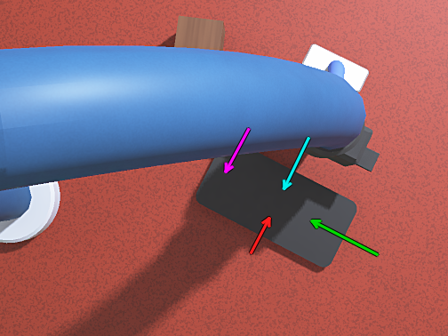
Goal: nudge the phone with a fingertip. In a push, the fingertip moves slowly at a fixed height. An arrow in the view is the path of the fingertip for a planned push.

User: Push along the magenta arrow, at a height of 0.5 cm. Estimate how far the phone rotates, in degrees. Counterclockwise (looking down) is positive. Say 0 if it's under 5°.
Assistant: 21

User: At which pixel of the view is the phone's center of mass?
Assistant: [276, 202]

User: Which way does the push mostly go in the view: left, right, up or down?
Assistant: down
